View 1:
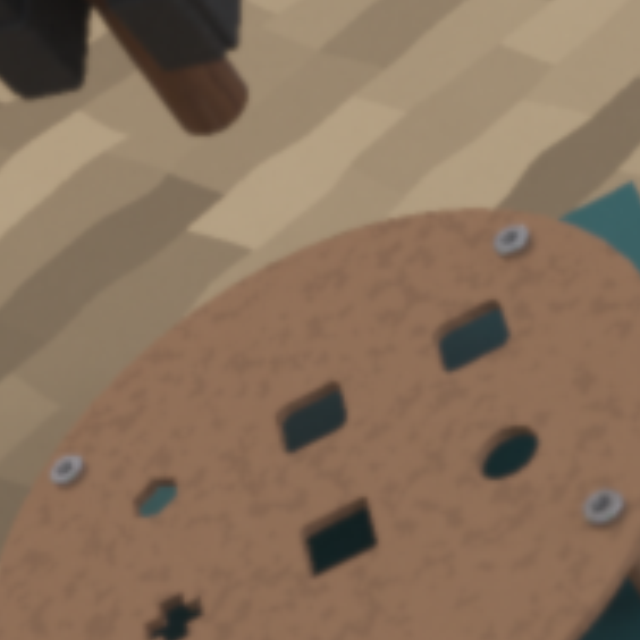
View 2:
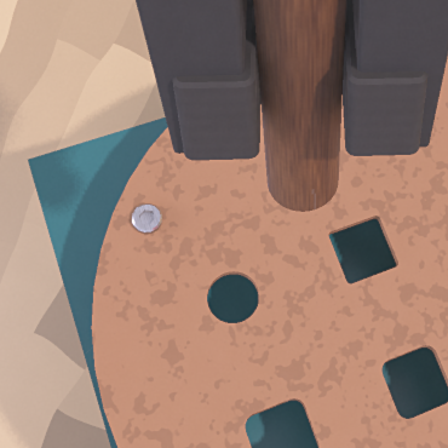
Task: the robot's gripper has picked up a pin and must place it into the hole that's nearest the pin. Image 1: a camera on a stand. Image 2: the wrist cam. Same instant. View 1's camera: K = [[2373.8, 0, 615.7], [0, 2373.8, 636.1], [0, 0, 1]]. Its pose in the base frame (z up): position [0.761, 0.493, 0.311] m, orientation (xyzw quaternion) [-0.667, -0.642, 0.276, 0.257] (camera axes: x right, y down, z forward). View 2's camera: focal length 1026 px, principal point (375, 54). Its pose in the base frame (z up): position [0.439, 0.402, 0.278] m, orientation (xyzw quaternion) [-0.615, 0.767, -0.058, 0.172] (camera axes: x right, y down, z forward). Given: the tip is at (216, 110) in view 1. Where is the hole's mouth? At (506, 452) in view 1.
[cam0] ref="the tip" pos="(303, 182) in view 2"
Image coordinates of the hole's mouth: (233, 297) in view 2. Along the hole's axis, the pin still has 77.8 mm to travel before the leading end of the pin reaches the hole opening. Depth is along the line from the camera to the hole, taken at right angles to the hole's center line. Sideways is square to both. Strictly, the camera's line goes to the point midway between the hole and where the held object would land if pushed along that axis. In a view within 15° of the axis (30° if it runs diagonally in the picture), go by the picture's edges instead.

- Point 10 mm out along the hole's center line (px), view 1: (480, 412)
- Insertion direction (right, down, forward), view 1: [0.39, 0.58, 0.71]
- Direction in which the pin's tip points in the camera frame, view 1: [0.31, 0.45, 0.84]
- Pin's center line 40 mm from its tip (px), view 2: (300, 25)
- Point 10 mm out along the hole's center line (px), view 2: (234, 286)
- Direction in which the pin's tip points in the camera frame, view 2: [-0.05, 0.58, 0.81]
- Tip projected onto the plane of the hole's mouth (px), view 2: (270, 297)
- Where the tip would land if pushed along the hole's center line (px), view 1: (461, 462)
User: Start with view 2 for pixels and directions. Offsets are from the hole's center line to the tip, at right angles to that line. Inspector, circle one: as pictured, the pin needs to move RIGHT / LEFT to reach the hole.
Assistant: Left
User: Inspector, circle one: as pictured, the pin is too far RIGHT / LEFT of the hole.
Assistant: Right
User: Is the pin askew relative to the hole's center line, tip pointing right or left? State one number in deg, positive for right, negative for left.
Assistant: 5.9
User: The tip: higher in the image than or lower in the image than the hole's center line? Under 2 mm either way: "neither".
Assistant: neither
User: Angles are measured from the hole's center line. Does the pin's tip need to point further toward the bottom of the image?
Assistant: No
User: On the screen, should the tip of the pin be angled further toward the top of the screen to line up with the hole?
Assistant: Yes
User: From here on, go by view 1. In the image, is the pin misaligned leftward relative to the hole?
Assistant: Yes
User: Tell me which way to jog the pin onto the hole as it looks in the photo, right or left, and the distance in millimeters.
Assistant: Right, 6.9 millimeters
